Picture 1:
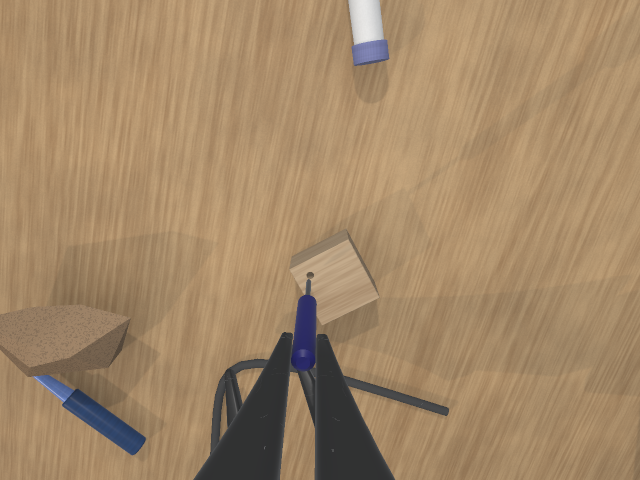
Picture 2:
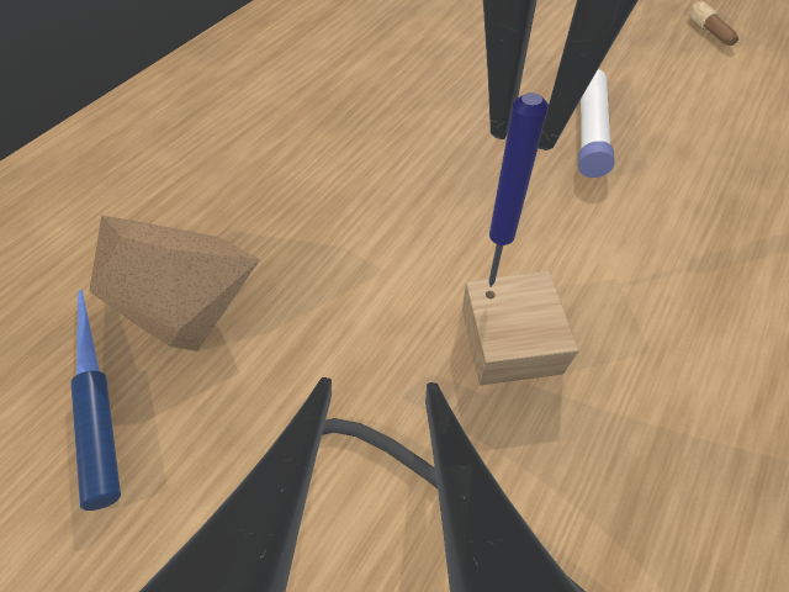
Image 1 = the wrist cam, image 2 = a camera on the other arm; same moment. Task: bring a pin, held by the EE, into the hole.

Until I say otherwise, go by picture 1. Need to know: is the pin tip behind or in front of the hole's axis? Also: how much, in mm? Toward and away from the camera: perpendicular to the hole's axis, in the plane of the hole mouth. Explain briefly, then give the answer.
Picture 1: tip at (308, 279), hole at (310, 275)
Picture 2: tip at (490, 286), hole at (490, 294)
Let g be the gap along the axis, d the offset away from picture 1's camera, and s the offset to the right in picture 1
s ≈ -0.6 mm
In picture 1 it looks 2.1 mm out along the axis: 0.34 g + 0.94 d = 2.1
In picture 2 it looks 3.4 mm out along the axis: 0.55 g - 0.83 d - 0.12 s = 3.4
Solving: g = 6.1 mm, d = 0.0 mm
So: 0.0 mm
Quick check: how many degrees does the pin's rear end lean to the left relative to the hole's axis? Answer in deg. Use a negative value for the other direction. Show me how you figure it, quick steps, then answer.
Tip at (308, 279)
50 mm back along its center line: (306, 317)
If it were straight, that would be at (306, 317)
The difference has a component of 0.2 px to the left
At about 2.19 px/mm, that's 0.2 / 2.19 = 0.1 mm
Its rear end leans asin(0.1 / 50) = 0° that way
So: 0
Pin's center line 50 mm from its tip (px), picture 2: (508, 205)
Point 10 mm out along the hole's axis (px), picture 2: (493, 282)
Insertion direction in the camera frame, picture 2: [0.05, 0.53, 0.85]
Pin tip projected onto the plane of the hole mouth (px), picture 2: (488, 294)
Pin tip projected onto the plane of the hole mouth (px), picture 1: (309, 275)
